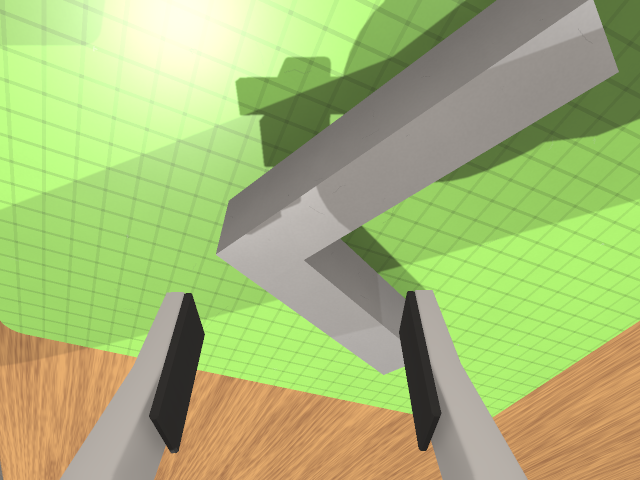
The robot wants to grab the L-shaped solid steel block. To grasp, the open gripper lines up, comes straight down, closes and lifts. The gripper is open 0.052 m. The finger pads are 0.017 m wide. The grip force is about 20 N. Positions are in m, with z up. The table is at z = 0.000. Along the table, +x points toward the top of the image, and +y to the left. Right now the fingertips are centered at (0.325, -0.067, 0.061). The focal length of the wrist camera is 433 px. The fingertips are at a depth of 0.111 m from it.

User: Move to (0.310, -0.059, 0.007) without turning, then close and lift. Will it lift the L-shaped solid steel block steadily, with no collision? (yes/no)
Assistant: yes
